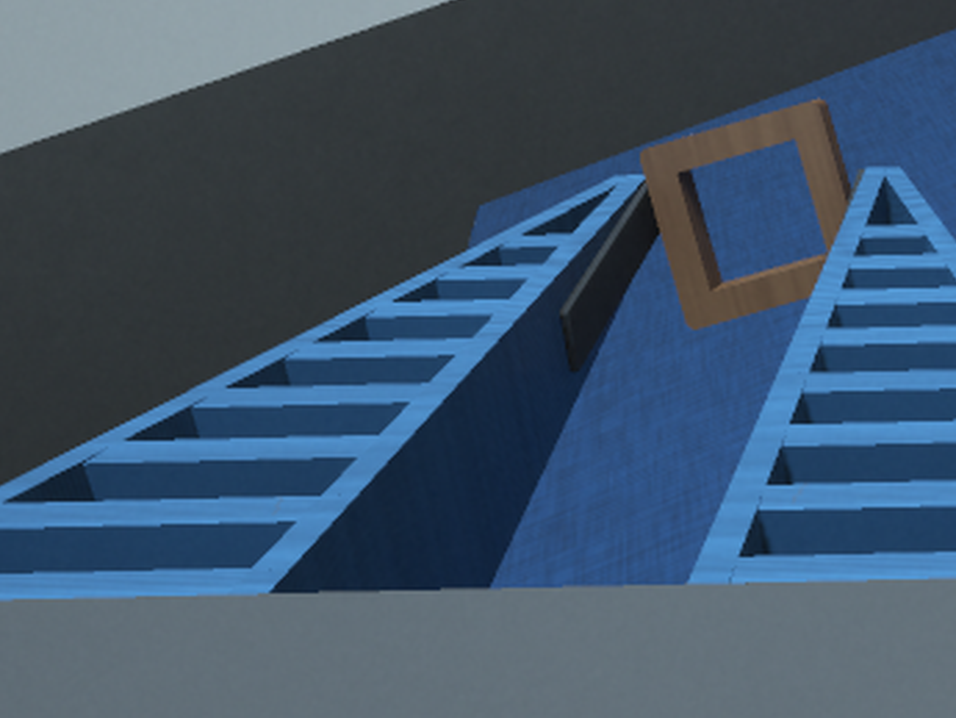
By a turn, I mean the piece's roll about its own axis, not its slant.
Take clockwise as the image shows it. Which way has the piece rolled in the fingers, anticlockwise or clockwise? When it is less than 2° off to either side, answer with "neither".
Anticlockwise
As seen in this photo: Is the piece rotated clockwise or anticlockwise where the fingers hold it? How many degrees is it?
Anticlockwise, 14°
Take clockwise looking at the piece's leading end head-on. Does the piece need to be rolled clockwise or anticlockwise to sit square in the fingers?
Anticlockwise
